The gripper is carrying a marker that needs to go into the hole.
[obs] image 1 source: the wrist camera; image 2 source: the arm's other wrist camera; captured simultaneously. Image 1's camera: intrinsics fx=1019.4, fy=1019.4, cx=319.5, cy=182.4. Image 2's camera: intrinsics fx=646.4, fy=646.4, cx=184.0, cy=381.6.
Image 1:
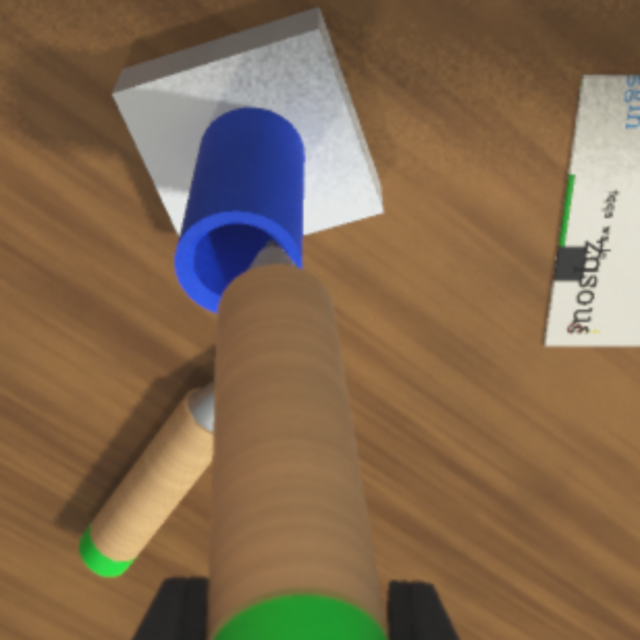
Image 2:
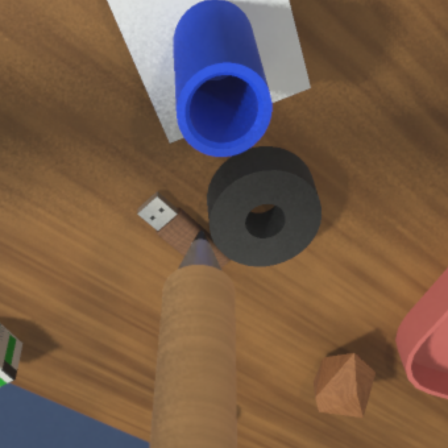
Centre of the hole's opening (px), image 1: (238, 265)
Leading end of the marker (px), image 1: (271, 244)
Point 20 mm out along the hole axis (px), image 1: (231, 324)
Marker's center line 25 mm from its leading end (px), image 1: (276, 321)
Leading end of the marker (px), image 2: (201, 233)
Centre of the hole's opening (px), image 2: (224, 112)
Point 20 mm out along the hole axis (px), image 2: (229, 147)
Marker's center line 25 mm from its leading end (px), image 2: (198, 297)
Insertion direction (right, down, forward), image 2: [-0.03, -0.74, 0.67]
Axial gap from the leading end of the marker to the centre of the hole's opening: 26 mm
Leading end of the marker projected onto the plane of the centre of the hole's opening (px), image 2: (197, 184)
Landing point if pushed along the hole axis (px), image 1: (276, 174)
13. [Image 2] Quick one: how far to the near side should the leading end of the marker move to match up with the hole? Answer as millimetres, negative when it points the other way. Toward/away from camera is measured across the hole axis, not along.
+21
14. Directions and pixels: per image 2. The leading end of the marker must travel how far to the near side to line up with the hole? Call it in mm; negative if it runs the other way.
+21
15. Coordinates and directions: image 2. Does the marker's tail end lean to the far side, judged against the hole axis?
Yes
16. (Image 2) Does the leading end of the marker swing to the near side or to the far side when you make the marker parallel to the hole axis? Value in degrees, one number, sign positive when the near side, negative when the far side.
-4
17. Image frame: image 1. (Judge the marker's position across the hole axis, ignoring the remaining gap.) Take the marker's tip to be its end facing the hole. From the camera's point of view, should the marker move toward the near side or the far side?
Toward the far side.
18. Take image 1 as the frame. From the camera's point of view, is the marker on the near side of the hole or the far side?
The near side.
